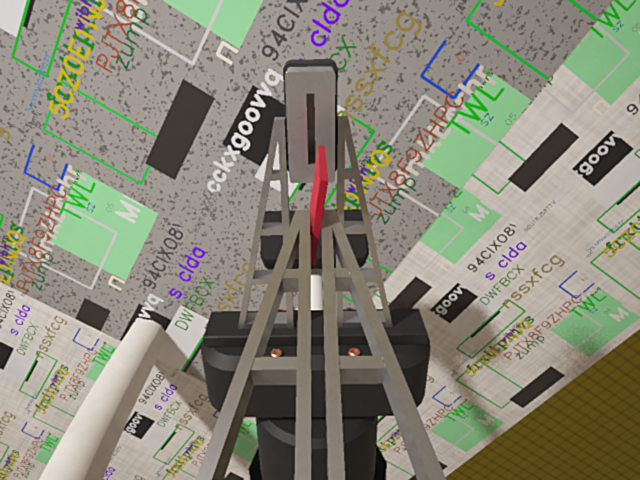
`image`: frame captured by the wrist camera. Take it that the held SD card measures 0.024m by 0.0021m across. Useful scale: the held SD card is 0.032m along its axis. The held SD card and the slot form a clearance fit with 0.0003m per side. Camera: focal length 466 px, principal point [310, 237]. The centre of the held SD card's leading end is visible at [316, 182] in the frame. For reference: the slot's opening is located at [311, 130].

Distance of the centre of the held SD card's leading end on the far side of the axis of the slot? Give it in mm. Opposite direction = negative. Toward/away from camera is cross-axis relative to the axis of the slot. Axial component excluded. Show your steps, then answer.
Leading end at [316, 182], slot at [311, 130]
Gap along the axis ≈ 21.5 mm
Pushed straight in, it lands at [315, 161]
Its miss has a component of 31.8 px farther from the camera
Scale that way ≈ 2.8 px/mm
Offset = 31.8 / 2.8 = 11.4 mm
So: 11.4
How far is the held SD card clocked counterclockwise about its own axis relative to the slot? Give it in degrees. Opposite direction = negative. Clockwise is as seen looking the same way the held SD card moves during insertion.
-9
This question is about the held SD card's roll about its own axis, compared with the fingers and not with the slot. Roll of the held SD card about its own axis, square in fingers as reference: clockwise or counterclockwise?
Clockwise
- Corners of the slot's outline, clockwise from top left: [306, 93], [314, 93], [315, 164], [308, 164]
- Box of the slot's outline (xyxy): [306, 93, 315, 164]
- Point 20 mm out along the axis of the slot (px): [311, 145]
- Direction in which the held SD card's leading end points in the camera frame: [0.00, -0.44, 0.90]
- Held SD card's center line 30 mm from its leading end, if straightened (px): [317, 221]
